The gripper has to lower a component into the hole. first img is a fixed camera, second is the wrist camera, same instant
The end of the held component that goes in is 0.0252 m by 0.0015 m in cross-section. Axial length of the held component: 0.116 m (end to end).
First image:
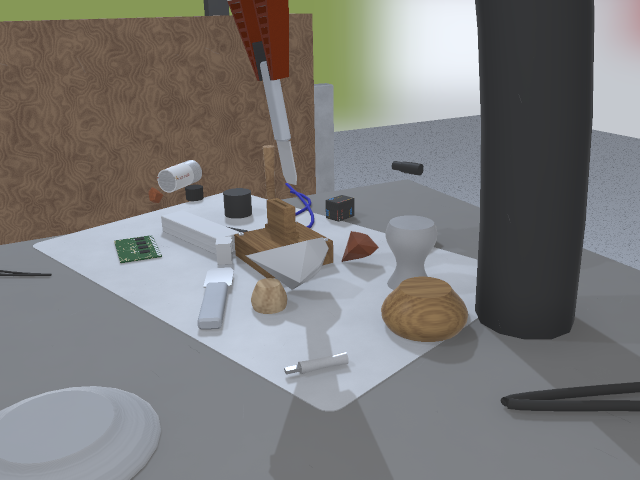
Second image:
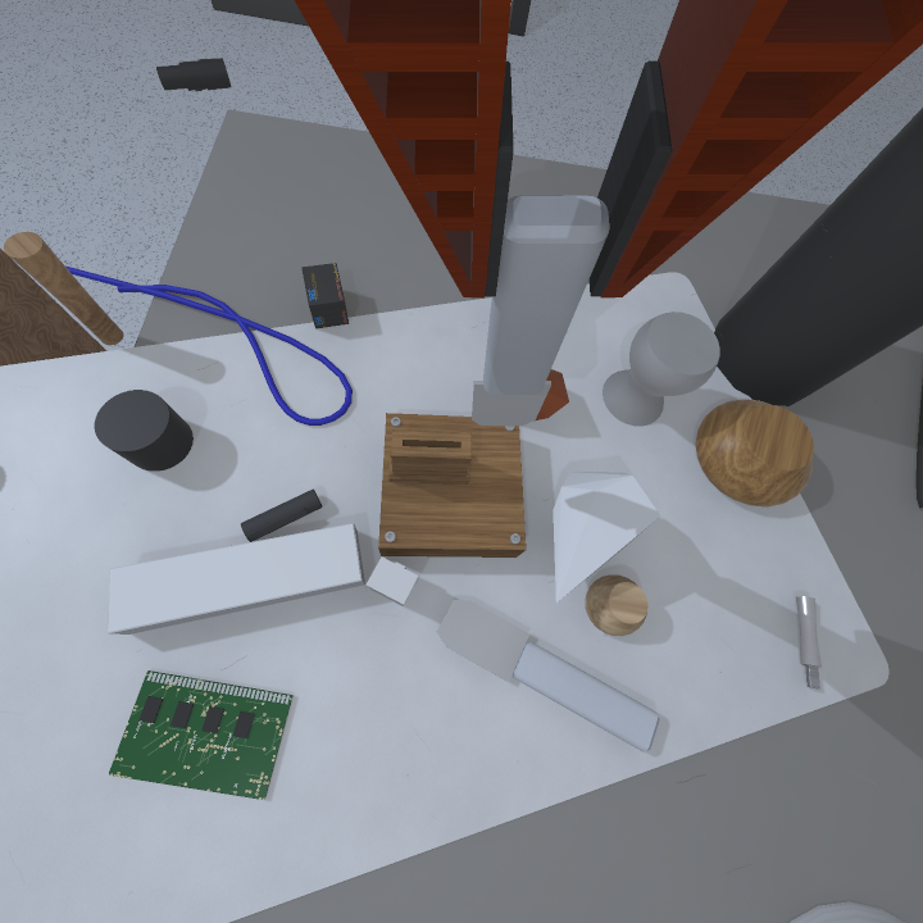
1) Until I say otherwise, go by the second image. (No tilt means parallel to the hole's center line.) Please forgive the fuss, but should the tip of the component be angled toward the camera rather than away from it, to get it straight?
Yes
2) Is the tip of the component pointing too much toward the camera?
No
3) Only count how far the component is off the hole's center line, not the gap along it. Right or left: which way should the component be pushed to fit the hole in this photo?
It should be pushed to the left.
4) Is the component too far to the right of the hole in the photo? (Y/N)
Y
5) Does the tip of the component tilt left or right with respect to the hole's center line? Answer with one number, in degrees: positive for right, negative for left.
4
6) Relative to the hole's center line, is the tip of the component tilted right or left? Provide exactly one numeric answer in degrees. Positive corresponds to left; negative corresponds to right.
-4
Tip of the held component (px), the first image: (291, 183)
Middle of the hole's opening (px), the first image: (280, 203)
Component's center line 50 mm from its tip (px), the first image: (281, 132)
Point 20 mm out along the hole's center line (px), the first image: (279, 184)
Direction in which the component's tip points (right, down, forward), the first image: [0.17, 0.93, 0.32]
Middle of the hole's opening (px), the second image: (432, 443)
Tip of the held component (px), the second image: (501, 424)
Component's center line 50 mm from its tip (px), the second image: (515, 372)
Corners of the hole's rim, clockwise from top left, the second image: (402, 439), (461, 441), (461, 448), (402, 446)
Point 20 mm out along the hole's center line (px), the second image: (434, 425)
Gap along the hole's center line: 26.8 mm
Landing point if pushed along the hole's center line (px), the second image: (491, 449)
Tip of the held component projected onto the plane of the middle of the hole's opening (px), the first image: (292, 210)
